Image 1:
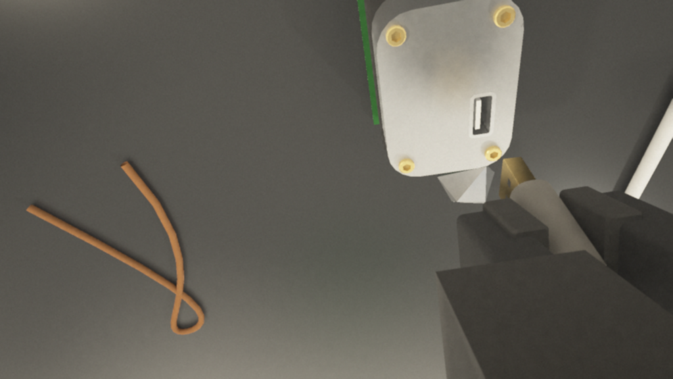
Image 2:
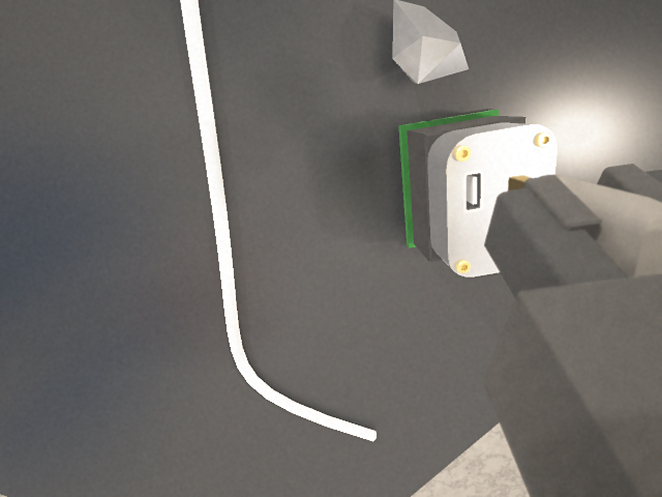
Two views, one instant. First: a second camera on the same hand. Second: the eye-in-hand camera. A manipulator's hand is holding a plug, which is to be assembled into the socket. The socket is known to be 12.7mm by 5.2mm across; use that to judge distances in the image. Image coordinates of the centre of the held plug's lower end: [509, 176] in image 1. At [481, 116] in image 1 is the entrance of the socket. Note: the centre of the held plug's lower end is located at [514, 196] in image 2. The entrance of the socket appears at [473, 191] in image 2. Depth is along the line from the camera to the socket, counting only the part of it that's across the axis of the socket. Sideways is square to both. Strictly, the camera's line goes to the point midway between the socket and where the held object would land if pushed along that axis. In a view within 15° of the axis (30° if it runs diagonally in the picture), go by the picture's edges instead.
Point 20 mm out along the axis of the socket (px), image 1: [504, 152]
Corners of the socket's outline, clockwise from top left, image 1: [473, 98], [492, 95], [489, 132], [472, 135]
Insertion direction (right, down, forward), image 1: [0.00, -0.62, 0.78]
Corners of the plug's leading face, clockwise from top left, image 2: [507, 176], [523, 174], [520, 215], [505, 218]
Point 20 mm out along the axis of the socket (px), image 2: [504, 206]
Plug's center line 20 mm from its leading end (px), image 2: [563, 216]
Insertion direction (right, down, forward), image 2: [-0.07, -0.38, 0.92]
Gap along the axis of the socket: 25 mm
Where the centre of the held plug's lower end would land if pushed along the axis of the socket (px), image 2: [473, 180]
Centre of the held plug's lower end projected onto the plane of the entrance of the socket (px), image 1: [481, 127]
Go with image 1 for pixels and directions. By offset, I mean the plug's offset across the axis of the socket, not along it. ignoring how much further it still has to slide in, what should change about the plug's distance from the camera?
make it closer
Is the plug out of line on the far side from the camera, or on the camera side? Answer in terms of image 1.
On the far side from the camera, 4 mm.
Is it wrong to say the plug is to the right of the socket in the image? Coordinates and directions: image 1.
Yes
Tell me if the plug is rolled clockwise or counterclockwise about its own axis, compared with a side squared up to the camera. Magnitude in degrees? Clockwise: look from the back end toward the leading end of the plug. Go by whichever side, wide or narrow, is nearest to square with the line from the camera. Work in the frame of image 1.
27° clockwise
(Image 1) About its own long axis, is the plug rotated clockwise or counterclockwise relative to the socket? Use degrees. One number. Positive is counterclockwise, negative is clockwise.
-1
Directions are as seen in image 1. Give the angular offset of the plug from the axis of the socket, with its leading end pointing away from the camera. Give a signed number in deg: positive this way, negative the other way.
0
